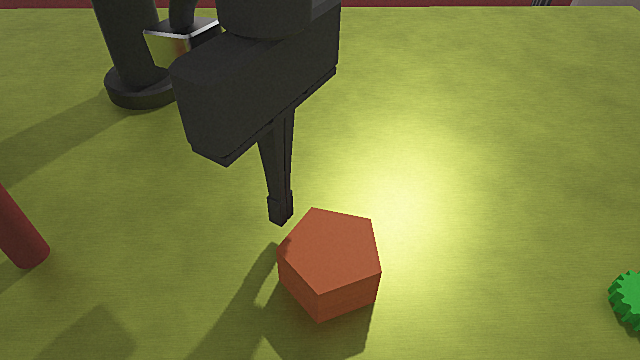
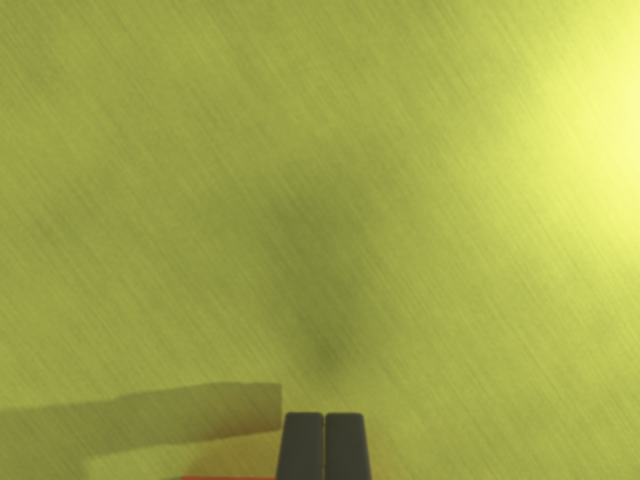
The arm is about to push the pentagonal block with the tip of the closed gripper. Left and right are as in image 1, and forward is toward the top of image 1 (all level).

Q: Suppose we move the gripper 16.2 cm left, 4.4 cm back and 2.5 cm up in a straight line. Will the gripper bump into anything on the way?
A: No.
